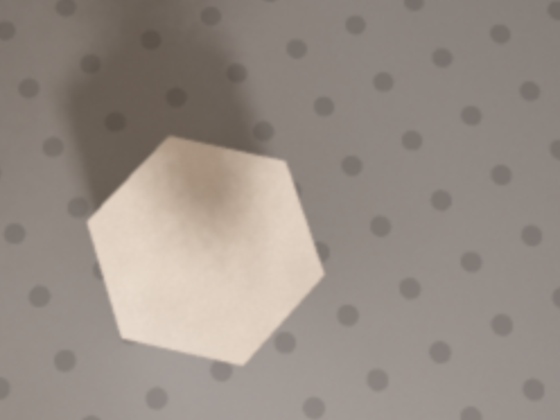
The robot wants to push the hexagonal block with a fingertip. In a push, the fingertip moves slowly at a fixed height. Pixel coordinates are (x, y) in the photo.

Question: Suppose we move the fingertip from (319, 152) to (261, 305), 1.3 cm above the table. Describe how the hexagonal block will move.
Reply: It slides, and turns clockwise by about 25° (seen from above).
